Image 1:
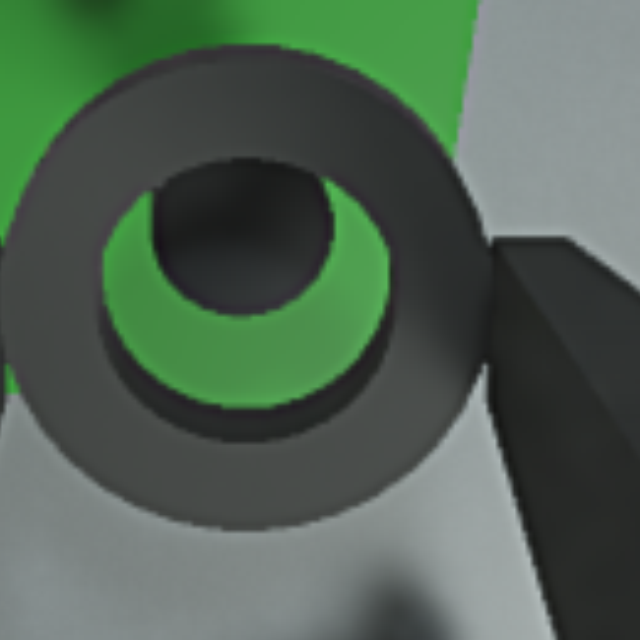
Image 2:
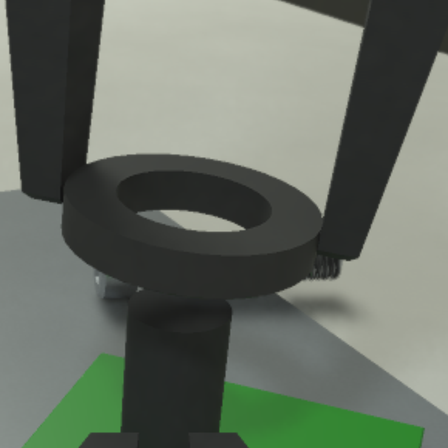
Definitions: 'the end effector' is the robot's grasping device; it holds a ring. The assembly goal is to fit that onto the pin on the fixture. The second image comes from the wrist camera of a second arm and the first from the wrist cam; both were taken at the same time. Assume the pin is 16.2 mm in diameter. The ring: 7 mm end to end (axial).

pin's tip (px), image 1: (242,229)
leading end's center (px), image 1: (246,273)
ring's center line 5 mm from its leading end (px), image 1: (246,295)
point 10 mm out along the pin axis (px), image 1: (249,267)
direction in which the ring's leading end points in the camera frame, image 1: [0.00, -0.20, 0.98]
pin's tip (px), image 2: (180,307)
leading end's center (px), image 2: (188,240)
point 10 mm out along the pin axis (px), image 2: (184,248)
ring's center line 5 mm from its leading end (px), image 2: (192,209)
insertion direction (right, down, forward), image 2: [-0.07, 0.89, 0.46]
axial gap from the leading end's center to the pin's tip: 11.3 mm
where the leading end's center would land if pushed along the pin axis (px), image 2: (182,307)
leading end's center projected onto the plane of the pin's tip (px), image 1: (238,229)

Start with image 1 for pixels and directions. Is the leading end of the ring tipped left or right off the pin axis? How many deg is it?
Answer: 3° right

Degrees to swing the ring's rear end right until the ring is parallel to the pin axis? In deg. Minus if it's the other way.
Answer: 3
